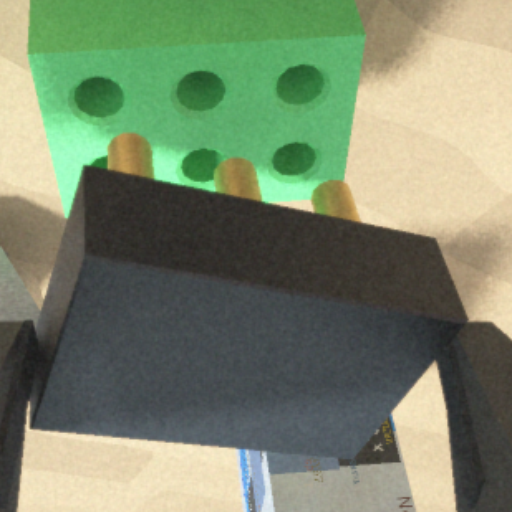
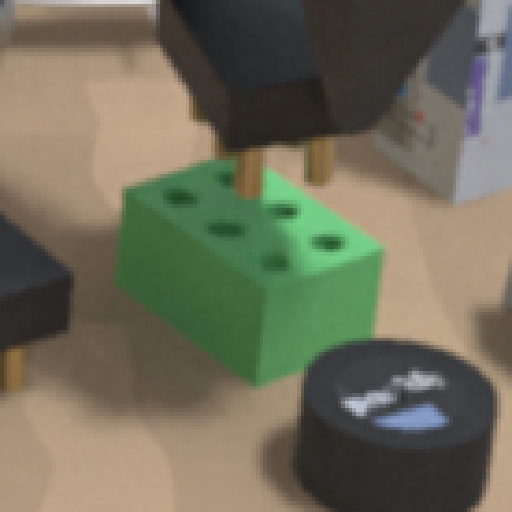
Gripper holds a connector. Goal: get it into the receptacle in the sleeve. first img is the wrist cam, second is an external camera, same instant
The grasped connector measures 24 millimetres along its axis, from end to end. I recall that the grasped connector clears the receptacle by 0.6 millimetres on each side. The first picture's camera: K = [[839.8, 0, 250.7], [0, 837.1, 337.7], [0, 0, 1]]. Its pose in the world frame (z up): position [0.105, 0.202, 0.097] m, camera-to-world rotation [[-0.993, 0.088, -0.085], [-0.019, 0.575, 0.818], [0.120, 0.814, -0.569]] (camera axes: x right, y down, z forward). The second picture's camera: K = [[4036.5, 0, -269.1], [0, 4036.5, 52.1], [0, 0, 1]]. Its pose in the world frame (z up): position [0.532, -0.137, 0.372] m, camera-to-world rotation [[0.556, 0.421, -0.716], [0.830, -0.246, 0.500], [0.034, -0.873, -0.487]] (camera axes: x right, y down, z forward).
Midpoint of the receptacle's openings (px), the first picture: [202, 134]
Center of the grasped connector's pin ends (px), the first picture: [216, 214]
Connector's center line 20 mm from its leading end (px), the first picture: [238, 346]
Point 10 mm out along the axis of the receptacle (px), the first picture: [210, 191]
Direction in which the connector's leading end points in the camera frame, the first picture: [-0.14, -0.76, 0.63]
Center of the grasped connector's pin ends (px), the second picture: [260, 147]
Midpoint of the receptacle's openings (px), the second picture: [253, 217]
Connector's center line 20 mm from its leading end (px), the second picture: [263, 46]
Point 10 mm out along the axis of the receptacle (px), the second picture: [258, 167]
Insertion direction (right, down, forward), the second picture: [-0.03, 0.87, 0.49]
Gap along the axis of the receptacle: 0.014 m
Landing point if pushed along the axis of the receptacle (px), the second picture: [252, 215]
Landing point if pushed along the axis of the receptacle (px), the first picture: [206, 135]

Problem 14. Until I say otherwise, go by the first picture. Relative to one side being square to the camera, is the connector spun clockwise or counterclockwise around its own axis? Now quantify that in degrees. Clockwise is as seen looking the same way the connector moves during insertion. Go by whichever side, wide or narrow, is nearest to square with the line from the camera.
Clockwise, 27 deg

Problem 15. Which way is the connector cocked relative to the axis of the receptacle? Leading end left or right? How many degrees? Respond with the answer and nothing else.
Left, 1 deg

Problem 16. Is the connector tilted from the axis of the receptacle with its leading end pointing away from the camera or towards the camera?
Away

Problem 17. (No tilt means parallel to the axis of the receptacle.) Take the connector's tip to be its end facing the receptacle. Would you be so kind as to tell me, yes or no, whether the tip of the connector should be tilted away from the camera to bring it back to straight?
No

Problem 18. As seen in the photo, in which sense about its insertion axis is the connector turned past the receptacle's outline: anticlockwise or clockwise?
clockwise

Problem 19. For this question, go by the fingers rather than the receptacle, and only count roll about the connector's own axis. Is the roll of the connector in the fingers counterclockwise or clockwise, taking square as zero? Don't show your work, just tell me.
Clockwise

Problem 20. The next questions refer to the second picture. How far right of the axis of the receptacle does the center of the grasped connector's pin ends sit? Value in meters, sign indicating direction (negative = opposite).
0.000

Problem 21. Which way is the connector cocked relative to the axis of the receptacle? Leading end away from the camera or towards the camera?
Away

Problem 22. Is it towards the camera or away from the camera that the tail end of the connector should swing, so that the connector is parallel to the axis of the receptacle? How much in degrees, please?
Away, 3 deg

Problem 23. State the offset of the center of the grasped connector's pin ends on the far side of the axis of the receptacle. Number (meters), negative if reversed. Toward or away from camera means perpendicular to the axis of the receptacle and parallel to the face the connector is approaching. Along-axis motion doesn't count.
0.000
